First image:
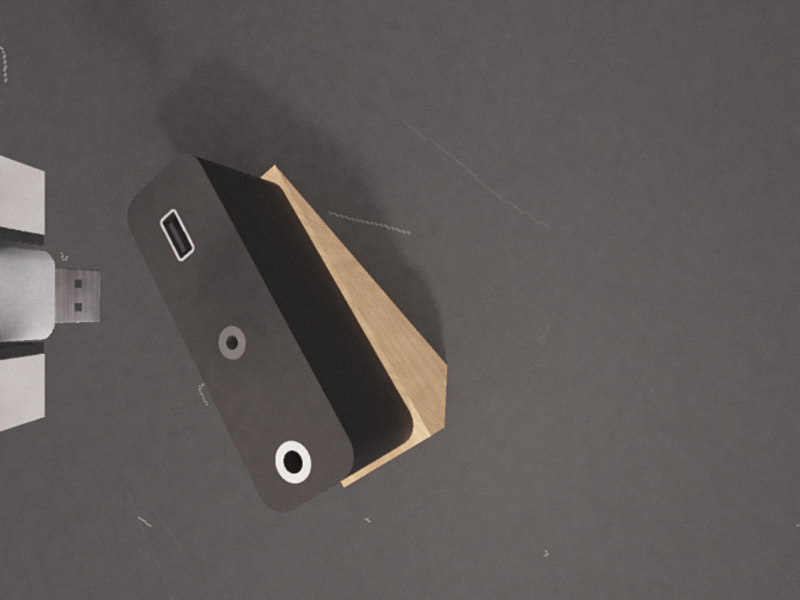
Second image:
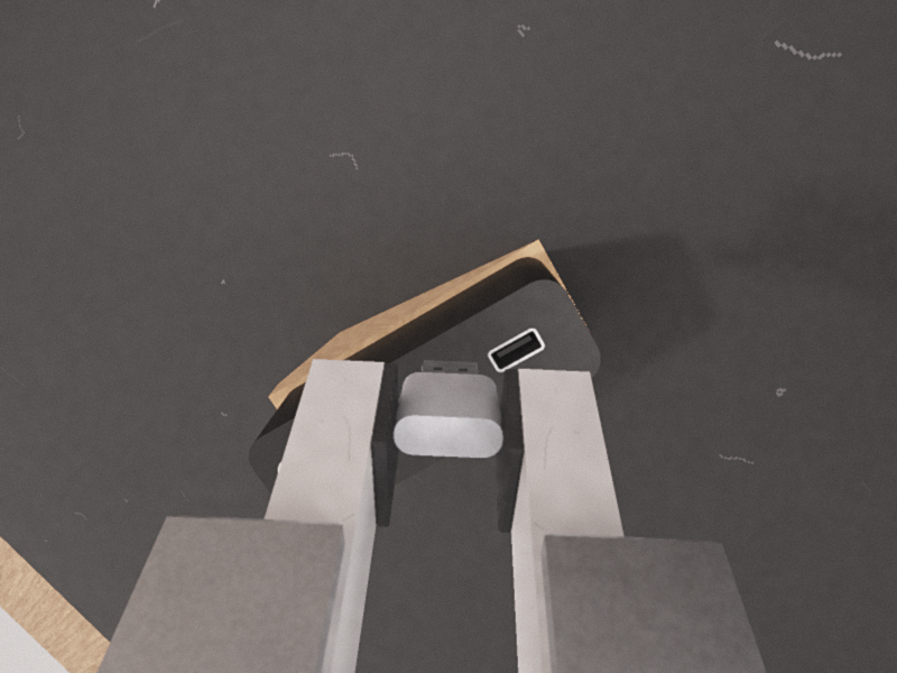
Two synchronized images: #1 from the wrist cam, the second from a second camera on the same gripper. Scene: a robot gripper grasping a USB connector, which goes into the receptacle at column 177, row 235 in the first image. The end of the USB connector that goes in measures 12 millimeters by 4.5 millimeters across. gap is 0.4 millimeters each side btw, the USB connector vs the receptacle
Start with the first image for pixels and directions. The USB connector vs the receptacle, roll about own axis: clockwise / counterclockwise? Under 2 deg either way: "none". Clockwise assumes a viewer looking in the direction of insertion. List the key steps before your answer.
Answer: Across its tip, its midline runs from (93, 321) to (93, 270)
Matched to the receptacle, that would run from (103, 317) to (84, 274)
So it's rolled about 33° clockwise
Final answer: clockwise
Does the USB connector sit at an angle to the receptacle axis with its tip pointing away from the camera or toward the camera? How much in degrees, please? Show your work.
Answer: If it were straight, the USB connector would be seen about 52° from end-on
It's seen about 52° from end-on
Its rear end leans 52 - 52 = 0°
Final answer: 0 deg
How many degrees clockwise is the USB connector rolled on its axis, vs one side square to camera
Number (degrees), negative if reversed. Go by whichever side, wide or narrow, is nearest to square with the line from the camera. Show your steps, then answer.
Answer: Across its tip, its midline runs from (93, 321) to (93, 270)
Square to the camera, that would run from (93, 321) to (94, 270)
So it's rolled about 1° counterclockwise
Final answer: -1
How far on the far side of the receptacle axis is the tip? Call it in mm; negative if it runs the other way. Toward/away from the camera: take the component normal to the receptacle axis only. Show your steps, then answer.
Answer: The first image: tip at (93, 295), receptacle at (177, 235)
The second image: tip at (450, 370), receptacle at (516, 350)
Let g be the gap along the axis, d the offset away from the first image's camera, and s the offset downward in the first image
s ≈ 17.0 mm
In the first image it looks 16.4 mm out along the axis: 0.71 g + 0.71 d - 0.05 s = 16.4
In the second image it looks 0.0 mm out along the axis: 0.31 g - 0.86 d - 0.41 s = 0.0
Solving: g = 23.8 mm, d = 0.5 mm
Final answer: 0.5
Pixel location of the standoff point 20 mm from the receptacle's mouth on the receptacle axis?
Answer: (114, 225)
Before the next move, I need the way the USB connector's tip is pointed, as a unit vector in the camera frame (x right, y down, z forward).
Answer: [0.39, 0.01, 0.92]
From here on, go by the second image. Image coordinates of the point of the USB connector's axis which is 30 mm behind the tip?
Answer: (448, 425)
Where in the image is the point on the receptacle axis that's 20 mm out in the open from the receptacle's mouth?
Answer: (524, 376)
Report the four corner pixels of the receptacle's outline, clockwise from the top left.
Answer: (489, 354), (533, 329), (542, 346), (499, 370)
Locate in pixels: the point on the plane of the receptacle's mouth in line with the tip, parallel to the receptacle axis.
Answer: (450, 340)
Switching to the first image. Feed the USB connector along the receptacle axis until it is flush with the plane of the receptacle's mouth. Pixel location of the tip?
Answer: (171, 297)
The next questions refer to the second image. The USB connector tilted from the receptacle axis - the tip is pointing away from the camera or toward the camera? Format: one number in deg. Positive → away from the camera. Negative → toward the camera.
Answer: 0
